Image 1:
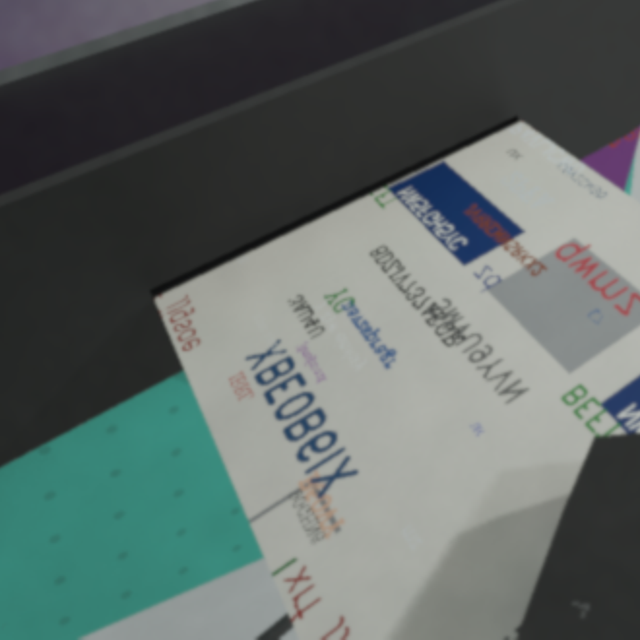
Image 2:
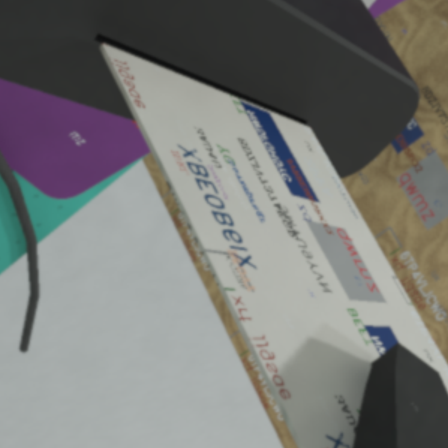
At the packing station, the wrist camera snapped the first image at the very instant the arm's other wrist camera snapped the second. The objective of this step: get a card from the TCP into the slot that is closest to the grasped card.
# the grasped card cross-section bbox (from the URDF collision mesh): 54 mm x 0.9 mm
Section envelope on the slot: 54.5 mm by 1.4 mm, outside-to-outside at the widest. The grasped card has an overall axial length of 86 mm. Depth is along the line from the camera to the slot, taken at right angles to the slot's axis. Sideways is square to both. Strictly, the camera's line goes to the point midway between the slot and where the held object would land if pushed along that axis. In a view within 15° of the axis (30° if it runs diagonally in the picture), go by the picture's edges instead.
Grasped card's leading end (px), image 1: (359, 201)
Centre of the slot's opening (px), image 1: (355, 196)
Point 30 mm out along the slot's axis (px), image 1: (448, 299)
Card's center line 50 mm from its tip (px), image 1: (541, 403)
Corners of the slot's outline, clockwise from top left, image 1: (156, 286), (512, 117), (514, 124), (161, 294)
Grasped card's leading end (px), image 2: (221, 93)
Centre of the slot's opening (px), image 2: (218, 87)
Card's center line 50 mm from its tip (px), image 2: (336, 304)
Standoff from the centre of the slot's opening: 2 mm
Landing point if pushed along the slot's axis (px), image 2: (218, 87)
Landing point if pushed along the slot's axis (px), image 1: (355, 196)
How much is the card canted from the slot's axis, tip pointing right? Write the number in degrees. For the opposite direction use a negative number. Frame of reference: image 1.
0
